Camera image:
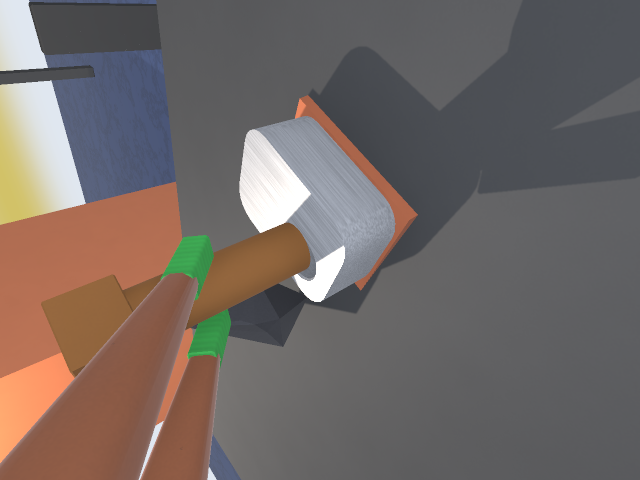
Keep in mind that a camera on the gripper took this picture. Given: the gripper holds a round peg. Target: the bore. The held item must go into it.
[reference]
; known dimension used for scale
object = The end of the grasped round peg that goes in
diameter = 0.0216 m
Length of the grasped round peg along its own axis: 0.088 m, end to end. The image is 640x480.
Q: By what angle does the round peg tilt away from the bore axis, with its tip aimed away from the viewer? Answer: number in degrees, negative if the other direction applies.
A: 0
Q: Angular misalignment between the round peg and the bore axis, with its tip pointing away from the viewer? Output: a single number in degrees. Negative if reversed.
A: 0
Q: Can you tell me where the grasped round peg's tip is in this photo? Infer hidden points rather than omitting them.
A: x=294, y=246
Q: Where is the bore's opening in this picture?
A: x=299, y=255
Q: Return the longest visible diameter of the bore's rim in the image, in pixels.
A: 52 px
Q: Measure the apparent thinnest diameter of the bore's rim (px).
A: 24 px
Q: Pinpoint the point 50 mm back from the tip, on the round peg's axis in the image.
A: x=181, y=298
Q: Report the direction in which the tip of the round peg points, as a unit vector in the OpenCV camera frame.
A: [0.77, -0.37, 0.52]
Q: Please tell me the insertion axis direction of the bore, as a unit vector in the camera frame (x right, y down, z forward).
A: [0.77, -0.37, 0.52]
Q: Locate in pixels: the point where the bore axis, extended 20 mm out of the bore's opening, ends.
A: x=258, y=274
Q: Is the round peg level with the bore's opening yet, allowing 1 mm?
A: yes
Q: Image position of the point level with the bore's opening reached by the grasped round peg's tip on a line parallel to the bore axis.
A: x=295, y=246
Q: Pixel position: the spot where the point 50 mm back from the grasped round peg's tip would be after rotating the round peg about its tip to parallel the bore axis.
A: x=181, y=298
